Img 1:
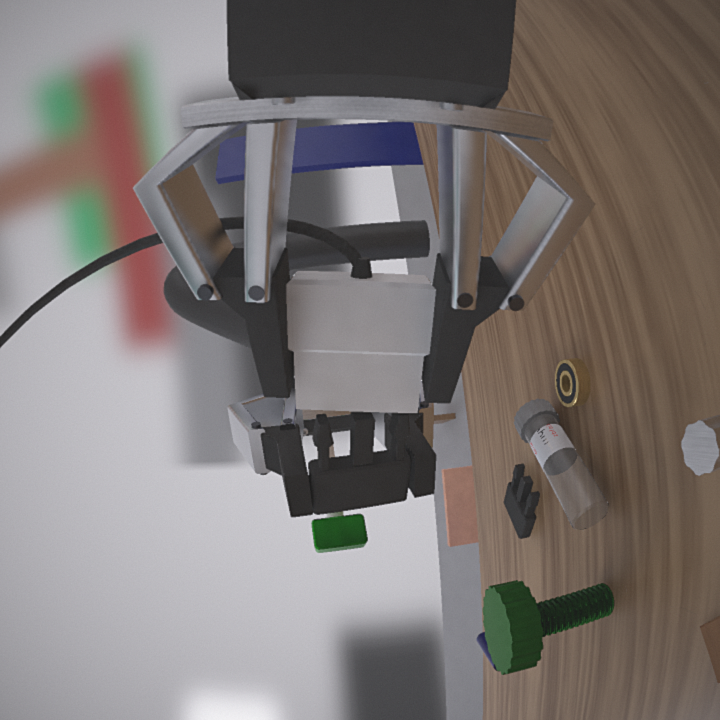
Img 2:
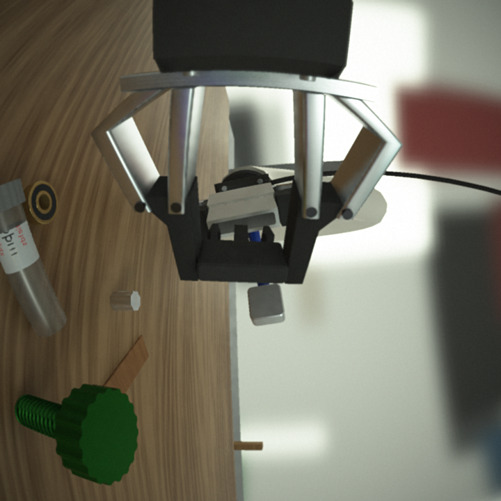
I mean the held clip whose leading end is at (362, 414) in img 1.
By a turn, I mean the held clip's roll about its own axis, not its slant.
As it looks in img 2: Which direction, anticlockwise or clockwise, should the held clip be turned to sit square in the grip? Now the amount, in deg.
2° anticlockwise

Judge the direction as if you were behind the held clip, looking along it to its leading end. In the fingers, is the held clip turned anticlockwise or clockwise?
Clockwise

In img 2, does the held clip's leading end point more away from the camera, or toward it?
Away

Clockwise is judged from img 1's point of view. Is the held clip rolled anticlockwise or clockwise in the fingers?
Anticlockwise
